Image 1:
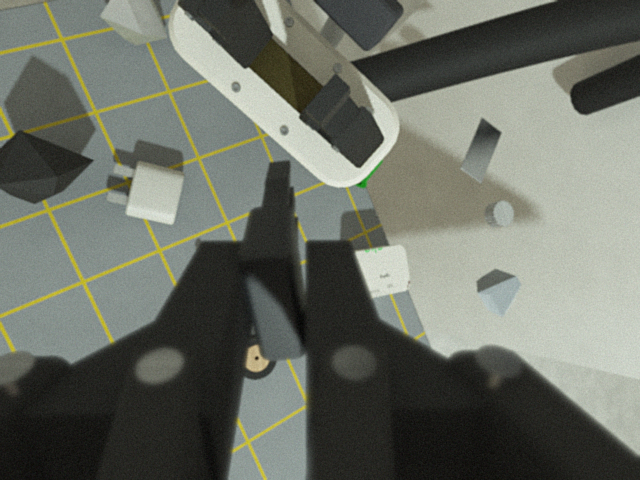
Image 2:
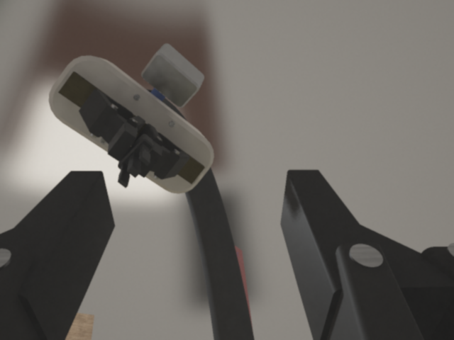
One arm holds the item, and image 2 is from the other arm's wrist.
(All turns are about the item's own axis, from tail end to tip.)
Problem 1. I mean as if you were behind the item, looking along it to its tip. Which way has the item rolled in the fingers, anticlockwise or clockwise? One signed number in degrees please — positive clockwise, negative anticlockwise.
-6
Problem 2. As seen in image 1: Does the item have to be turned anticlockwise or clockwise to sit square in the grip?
Clockwise
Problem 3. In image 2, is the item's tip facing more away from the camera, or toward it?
Toward
